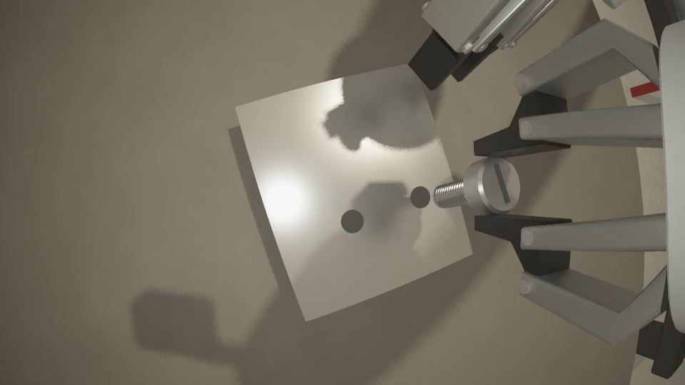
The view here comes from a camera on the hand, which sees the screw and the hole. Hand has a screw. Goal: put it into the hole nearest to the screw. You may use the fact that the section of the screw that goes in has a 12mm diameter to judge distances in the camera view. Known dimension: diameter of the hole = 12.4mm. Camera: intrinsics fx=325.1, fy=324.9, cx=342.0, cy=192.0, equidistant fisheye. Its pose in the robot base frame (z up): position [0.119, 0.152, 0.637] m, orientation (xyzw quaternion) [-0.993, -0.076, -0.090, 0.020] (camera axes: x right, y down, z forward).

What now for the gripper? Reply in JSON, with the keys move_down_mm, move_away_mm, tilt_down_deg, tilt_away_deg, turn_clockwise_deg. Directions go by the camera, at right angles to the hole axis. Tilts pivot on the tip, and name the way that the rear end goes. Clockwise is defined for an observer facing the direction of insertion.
{"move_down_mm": 0.0, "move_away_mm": -1.3, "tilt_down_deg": 5, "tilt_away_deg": -5, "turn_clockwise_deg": 0}
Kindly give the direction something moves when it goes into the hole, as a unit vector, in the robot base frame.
[0.00, 0.00, -1.00]
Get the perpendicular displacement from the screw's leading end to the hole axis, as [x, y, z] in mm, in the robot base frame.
[-1.3, -0.2, 0.0]
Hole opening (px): (420, 197)
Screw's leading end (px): (442, 196)
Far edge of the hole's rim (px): (430, 197)
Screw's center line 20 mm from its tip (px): (466, 191)
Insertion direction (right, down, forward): [-0.18, 0.03, 0.98]
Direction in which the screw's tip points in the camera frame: [-0.26, 0.12, 0.96]
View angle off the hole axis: 24 degrees
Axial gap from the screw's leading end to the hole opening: 0.0235 m
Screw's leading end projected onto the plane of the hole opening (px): (422, 197)
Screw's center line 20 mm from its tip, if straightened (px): (463, 195)
